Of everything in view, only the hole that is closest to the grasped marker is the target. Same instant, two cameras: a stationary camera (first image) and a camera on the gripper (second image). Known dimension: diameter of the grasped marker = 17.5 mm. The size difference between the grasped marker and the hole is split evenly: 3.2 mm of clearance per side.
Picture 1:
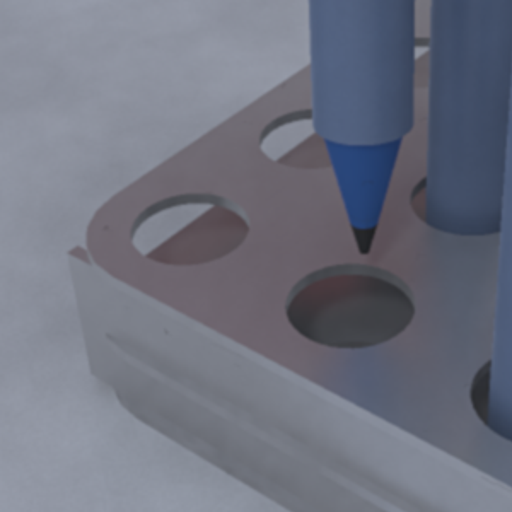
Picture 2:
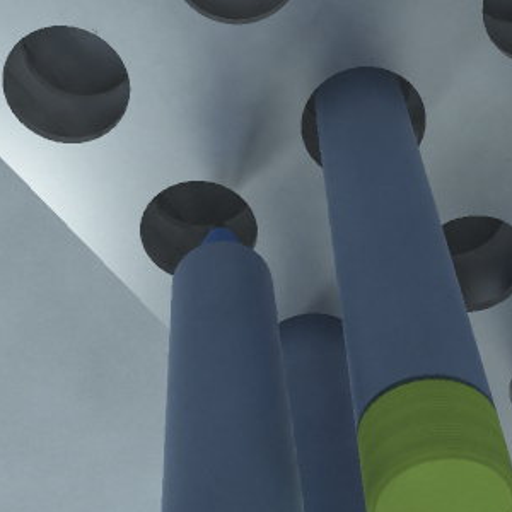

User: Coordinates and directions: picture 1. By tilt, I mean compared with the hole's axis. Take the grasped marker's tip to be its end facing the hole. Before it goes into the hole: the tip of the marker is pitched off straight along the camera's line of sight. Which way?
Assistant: Toward the lens
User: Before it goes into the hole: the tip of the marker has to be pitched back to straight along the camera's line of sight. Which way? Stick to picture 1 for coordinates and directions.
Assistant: Away from the lens
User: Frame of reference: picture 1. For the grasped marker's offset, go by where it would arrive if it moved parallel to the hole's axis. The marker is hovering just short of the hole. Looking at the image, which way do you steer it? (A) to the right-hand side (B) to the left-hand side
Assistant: B
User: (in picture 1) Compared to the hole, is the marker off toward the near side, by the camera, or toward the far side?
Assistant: Toward the far side, 7 mm.
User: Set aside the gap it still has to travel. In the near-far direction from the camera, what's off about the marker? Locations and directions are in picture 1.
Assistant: It's too far from the camera.
